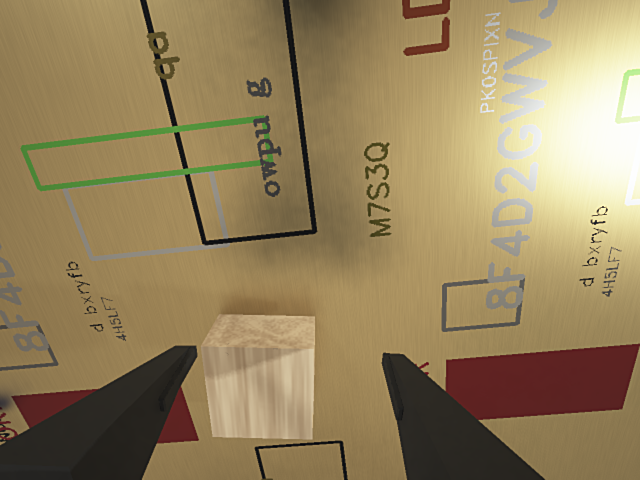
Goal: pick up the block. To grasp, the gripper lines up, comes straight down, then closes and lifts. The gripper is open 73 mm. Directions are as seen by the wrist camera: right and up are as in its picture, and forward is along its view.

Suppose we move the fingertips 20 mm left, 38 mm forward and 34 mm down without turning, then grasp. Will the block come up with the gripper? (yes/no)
yes
